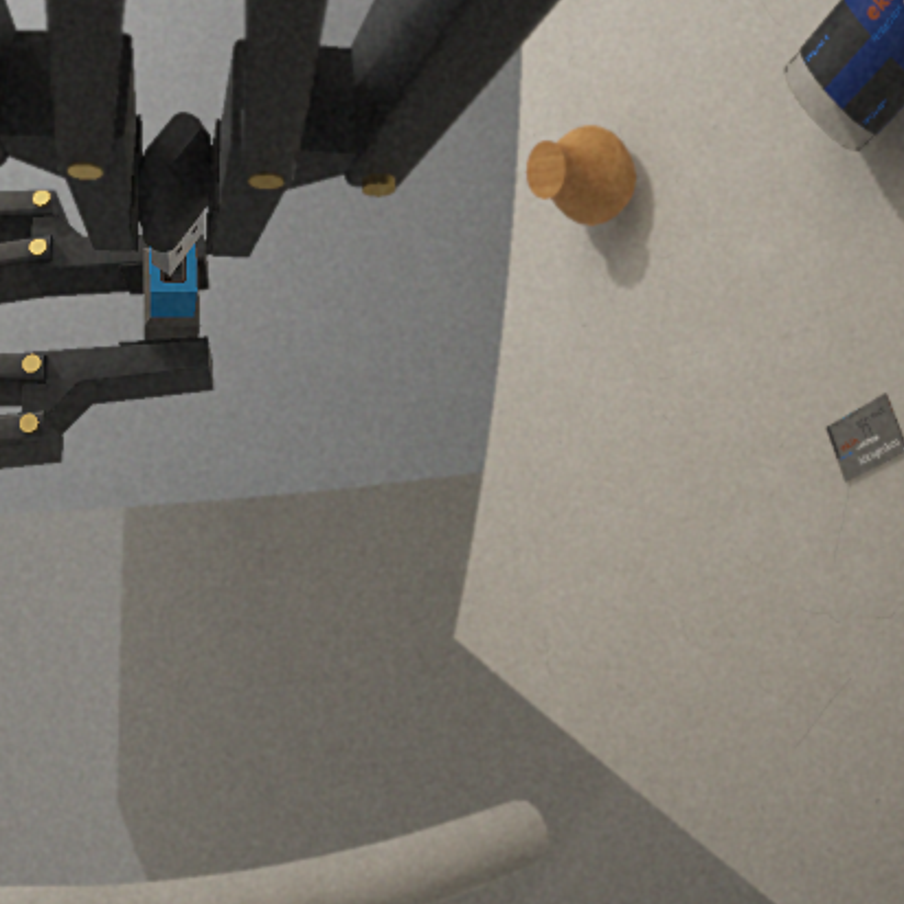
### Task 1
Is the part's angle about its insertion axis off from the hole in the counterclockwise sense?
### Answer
No.

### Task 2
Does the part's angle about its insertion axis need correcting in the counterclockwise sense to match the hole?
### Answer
Yes.

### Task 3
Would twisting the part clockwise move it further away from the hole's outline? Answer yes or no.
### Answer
Yes

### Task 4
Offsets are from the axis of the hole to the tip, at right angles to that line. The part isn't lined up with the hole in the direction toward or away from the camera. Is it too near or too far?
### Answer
Too near

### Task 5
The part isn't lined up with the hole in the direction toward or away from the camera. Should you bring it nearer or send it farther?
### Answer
Farther

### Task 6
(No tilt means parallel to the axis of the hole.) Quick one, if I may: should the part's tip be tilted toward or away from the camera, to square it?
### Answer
Toward

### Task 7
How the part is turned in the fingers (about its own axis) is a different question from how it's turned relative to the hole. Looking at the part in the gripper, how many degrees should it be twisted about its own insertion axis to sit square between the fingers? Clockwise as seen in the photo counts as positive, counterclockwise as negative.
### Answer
-32°

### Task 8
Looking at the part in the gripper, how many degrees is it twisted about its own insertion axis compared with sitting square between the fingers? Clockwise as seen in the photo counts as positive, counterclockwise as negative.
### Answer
32°

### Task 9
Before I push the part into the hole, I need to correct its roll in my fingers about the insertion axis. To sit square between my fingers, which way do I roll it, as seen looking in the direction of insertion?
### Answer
Counterclockwise

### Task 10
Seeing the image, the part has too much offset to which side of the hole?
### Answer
The right

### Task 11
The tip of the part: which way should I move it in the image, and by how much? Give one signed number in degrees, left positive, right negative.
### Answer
3°

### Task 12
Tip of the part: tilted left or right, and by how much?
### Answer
Right by 3°
